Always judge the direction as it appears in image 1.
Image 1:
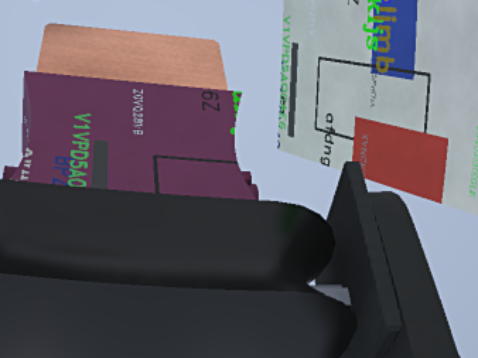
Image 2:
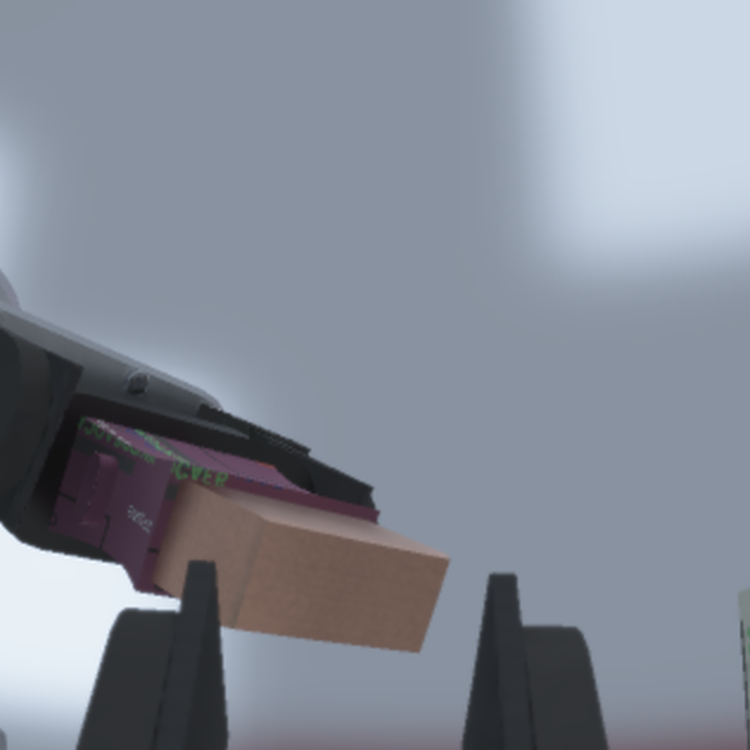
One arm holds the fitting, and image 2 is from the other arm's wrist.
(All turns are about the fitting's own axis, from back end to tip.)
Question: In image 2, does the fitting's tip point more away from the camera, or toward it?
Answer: Toward
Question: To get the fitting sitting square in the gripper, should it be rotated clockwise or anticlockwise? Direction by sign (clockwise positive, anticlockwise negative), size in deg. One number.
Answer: -6
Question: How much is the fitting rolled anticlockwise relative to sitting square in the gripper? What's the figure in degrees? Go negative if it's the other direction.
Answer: -6
